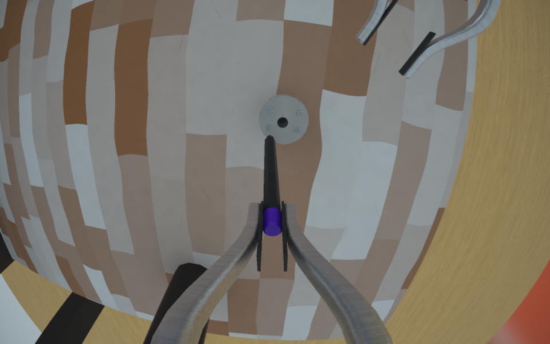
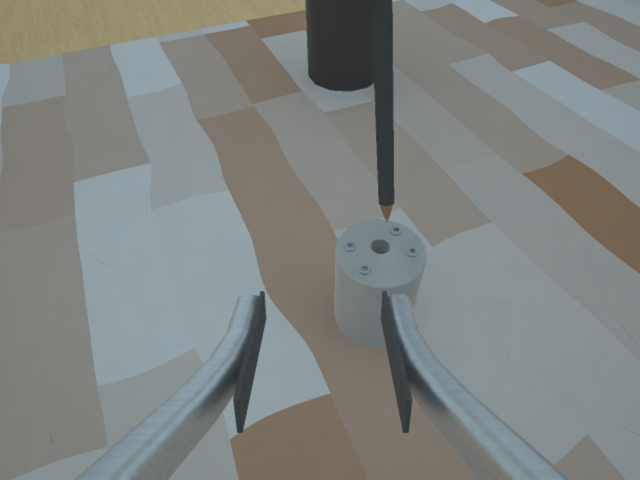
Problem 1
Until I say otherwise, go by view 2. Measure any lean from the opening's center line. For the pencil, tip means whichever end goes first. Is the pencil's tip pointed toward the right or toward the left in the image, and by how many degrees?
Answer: Toward the right, 7°

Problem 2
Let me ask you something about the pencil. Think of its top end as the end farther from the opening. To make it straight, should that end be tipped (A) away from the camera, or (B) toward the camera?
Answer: B

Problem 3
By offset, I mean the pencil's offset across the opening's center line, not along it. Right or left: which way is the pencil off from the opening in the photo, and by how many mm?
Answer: Right, 1.8 mm

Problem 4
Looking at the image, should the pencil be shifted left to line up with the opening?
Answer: Yes

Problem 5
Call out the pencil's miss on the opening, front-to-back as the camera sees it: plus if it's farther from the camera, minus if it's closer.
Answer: +17.0 mm
